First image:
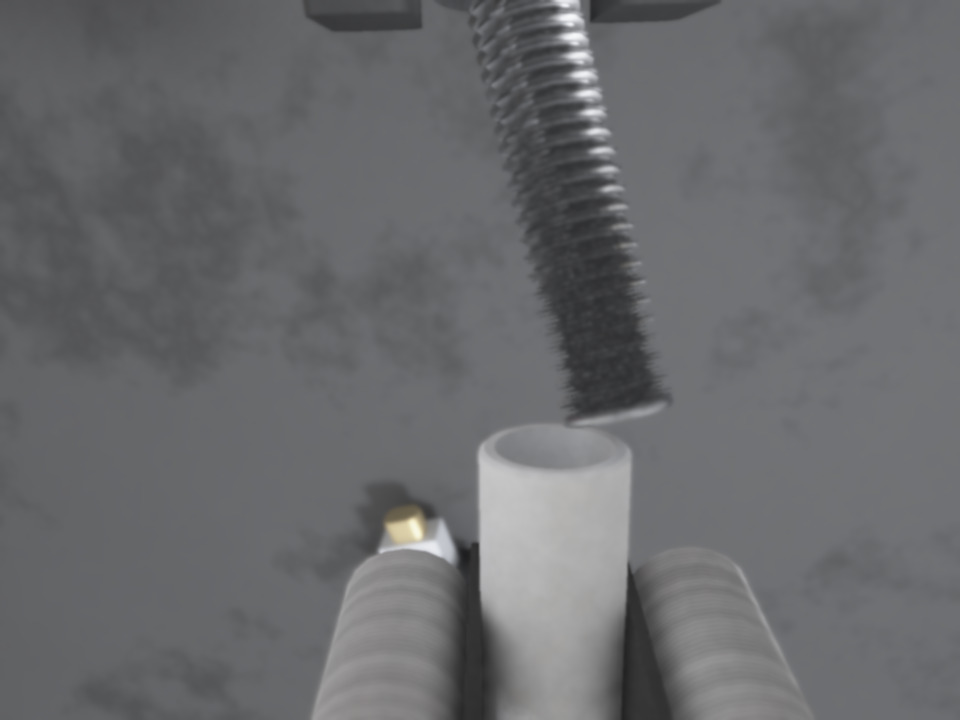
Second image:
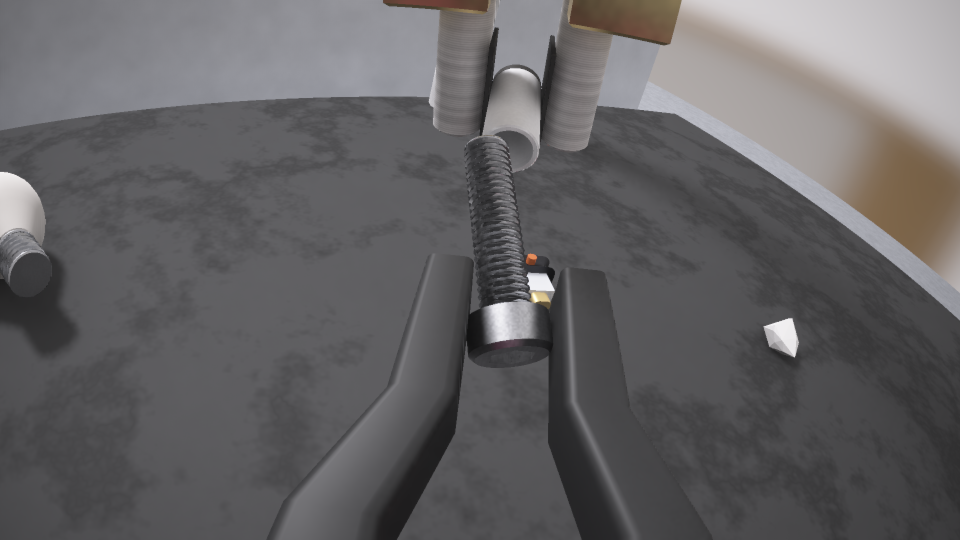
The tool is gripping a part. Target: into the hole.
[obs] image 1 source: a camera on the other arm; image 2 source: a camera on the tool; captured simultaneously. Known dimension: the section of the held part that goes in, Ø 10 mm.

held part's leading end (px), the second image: (485, 148)
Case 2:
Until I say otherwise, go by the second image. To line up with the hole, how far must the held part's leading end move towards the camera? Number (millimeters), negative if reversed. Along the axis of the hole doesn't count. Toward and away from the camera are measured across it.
-2.2
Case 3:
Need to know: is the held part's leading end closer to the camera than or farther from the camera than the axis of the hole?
closer
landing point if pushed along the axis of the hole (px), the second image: (487, 139)
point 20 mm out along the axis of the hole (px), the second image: (502, 208)
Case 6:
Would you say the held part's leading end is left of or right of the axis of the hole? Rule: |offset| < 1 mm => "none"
left
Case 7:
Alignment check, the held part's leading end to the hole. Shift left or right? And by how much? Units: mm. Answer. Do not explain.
right, 5.3 mm
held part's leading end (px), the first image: (618, 415)
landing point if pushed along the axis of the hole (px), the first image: (617, 455)
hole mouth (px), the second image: (509, 150)
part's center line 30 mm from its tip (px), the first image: (539, 73)
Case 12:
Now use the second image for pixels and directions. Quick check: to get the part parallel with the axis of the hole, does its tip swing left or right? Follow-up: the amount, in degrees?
right, 13 deg
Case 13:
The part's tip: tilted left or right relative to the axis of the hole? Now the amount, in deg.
left, 13 deg
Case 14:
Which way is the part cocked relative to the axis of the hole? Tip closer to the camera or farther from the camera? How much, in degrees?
closer, 15 deg
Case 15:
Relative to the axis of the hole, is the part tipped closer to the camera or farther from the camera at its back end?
farther
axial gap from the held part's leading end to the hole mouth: 3.6 mm
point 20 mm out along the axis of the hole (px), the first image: (557, 218)
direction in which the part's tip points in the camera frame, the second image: [-0.09, -0.90, 0.43]
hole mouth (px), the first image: (554, 446)
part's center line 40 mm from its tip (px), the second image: (507, 321)
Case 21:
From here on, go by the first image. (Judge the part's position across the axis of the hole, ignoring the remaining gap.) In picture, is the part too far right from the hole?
Yes
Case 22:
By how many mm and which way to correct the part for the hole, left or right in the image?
5.5 mm left
